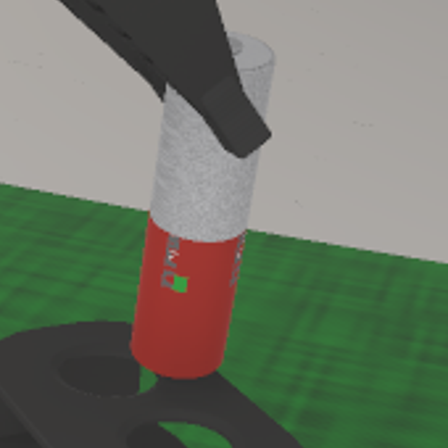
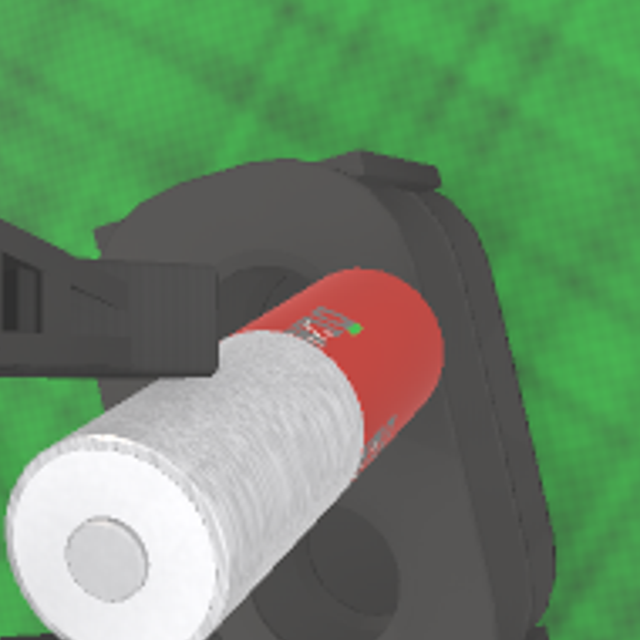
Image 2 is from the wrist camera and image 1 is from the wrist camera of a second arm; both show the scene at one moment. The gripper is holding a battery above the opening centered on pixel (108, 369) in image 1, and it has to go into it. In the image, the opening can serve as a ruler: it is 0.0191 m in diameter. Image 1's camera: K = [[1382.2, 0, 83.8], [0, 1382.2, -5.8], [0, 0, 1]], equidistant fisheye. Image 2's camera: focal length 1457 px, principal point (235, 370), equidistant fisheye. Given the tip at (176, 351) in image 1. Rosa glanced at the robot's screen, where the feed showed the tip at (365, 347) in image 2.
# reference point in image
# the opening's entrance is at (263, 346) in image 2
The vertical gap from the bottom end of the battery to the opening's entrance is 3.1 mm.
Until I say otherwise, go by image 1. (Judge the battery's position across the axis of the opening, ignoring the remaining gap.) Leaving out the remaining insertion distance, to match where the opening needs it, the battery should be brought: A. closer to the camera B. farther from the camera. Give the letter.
A

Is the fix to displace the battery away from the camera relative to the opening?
No

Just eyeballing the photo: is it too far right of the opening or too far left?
It's too far right.

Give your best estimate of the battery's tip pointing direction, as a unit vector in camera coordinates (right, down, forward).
[-0.10, 0.92, 0.37]

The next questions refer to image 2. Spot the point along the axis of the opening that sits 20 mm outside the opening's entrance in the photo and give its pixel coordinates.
(195, 358)

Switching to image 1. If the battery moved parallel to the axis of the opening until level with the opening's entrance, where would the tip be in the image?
(175, 365)

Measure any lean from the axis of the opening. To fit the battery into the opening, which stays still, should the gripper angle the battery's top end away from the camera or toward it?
Angle the top end 9 degrees away from the camera.

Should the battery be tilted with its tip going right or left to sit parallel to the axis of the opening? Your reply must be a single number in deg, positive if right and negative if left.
3

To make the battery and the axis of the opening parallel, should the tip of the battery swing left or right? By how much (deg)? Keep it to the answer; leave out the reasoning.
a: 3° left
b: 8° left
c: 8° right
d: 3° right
d

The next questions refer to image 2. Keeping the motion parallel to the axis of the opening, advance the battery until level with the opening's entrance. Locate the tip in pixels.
(373, 345)

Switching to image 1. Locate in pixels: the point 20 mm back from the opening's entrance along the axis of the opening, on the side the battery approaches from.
(115, 275)

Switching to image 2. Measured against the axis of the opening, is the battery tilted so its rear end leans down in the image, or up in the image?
Down

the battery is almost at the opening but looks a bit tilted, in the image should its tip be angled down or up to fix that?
its tip should be angled down.
